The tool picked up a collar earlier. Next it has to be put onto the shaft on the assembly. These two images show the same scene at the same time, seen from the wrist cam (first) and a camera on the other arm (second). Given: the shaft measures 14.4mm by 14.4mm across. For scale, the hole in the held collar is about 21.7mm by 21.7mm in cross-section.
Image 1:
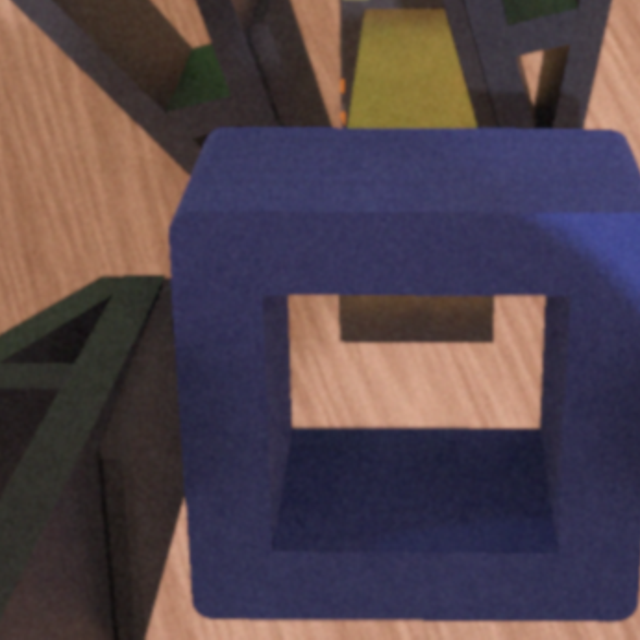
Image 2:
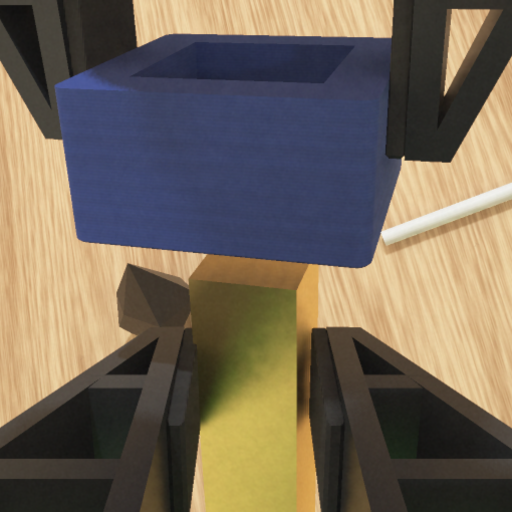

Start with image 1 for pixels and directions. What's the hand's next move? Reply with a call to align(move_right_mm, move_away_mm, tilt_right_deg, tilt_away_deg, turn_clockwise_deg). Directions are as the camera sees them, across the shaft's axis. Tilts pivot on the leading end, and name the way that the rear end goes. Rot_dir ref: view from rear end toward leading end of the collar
align(0.0, 0.0, 0, 0, 0)
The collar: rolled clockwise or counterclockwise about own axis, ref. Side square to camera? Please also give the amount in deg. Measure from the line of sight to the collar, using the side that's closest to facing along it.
0.0°
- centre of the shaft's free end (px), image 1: [416, 273]
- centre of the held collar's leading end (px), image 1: [416, 317]
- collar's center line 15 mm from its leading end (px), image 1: [416, 408]
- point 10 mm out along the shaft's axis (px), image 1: [416, 324]
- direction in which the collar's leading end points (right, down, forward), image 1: [0.00, -0.35, 0.94]
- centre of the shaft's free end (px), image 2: [256, 260]
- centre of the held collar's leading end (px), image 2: [254, 200]
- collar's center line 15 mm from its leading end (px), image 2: [251, 83]
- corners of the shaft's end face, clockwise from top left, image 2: [222, 234], [319, 243], [296, 290], [188, 278]
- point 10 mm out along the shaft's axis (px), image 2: [254, 190]
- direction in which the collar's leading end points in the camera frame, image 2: [0.03, 0.89, 0.45]
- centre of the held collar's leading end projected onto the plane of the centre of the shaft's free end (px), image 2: [256, 260]
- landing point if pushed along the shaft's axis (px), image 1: [416, 273]
